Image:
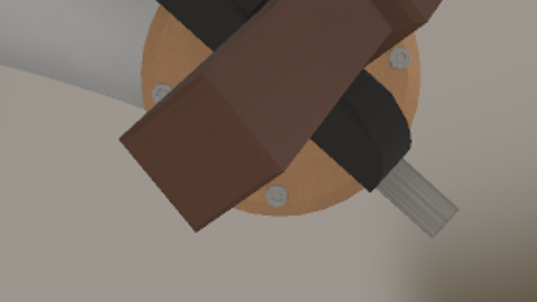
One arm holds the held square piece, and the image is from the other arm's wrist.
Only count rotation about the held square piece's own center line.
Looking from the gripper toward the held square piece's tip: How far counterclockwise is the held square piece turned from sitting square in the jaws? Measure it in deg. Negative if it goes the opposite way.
11

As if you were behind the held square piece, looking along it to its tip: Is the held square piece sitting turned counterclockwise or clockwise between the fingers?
counterclockwise

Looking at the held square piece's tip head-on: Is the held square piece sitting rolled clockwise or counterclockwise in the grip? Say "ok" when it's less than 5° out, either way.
clockwise
